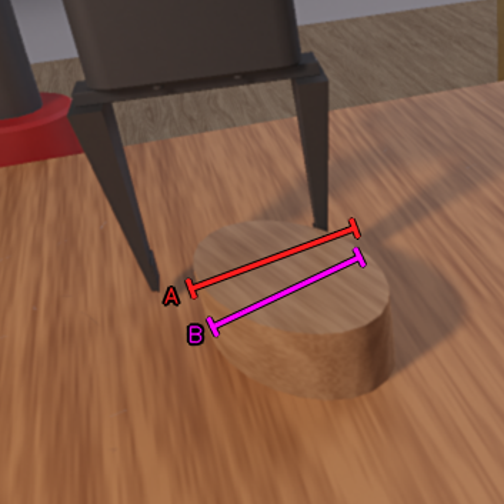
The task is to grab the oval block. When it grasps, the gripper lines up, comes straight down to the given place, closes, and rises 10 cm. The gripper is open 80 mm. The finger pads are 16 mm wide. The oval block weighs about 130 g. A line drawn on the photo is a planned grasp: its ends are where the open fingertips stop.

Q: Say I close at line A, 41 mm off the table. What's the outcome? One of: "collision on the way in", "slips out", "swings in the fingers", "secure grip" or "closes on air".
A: closes on air
